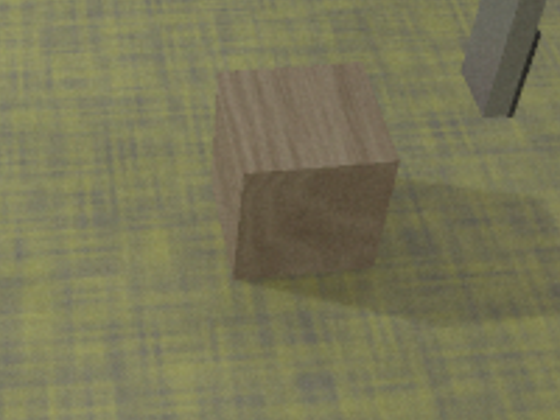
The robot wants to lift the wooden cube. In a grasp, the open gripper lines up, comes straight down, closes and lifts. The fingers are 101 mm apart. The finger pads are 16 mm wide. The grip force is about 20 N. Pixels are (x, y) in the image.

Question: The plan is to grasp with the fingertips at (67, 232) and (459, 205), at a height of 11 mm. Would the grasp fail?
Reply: No.
